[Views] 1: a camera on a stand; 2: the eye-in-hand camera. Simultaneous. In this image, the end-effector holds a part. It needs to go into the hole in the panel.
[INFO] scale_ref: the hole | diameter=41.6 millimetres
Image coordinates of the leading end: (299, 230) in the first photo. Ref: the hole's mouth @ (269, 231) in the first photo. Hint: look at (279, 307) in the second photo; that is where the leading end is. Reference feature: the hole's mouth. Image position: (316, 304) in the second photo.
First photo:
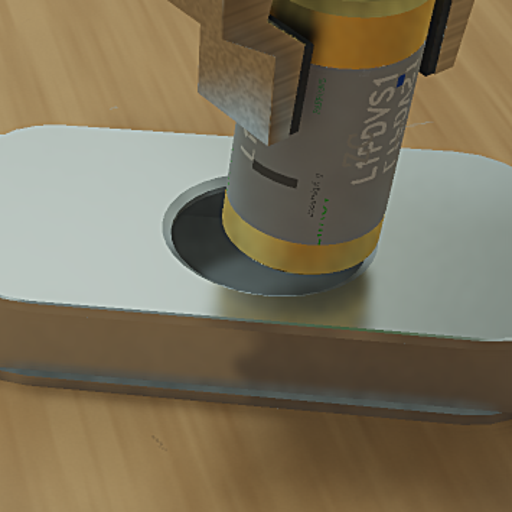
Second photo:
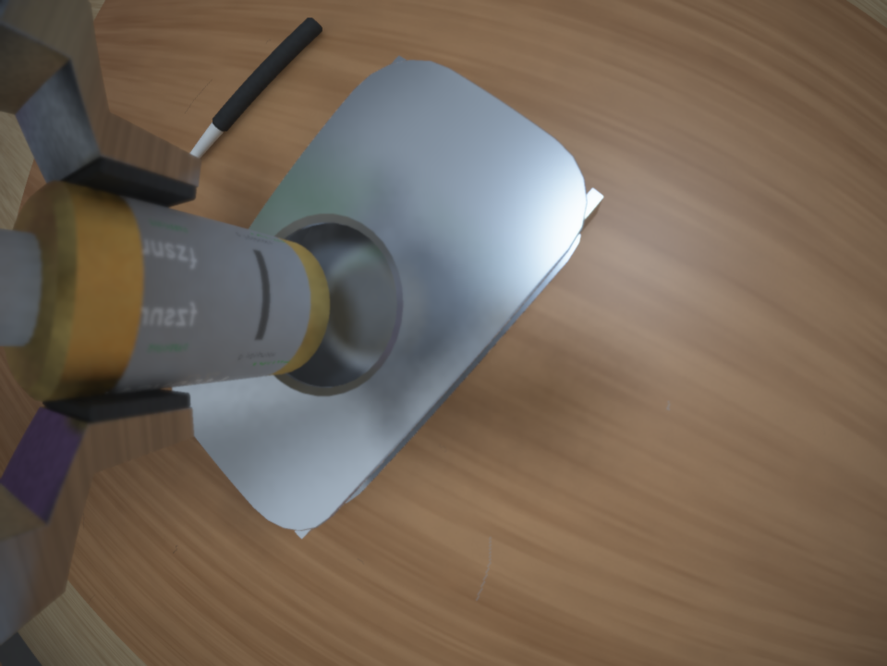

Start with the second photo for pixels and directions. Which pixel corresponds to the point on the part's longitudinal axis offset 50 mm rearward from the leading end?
(99, 294)
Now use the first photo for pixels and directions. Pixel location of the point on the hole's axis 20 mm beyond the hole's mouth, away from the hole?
(279, 152)
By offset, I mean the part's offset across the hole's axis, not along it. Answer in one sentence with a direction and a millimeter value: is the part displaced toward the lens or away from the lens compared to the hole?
It is displaced 5.1 mm toward the lens.
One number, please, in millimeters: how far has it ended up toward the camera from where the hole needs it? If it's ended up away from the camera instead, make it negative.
+5.1 mm
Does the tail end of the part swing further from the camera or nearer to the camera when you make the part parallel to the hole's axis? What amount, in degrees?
Further, 4.1°
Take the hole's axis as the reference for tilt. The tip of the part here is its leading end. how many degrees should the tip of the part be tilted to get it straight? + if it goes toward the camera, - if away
+4.1°
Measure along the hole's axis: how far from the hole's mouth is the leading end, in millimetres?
4.8 mm
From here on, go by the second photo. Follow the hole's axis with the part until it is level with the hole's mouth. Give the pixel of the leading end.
(290, 307)
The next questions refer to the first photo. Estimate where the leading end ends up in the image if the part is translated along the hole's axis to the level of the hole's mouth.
(296, 249)
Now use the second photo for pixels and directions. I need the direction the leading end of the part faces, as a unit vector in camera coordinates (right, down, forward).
[0.31, 0.00, 0.95]
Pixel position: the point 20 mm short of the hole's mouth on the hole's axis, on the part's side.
(269, 302)
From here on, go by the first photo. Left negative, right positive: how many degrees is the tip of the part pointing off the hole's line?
-1.8°
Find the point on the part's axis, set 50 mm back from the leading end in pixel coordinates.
(338, 26)
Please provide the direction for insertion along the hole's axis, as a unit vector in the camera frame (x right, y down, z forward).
[0.03, 0.77, 0.63]
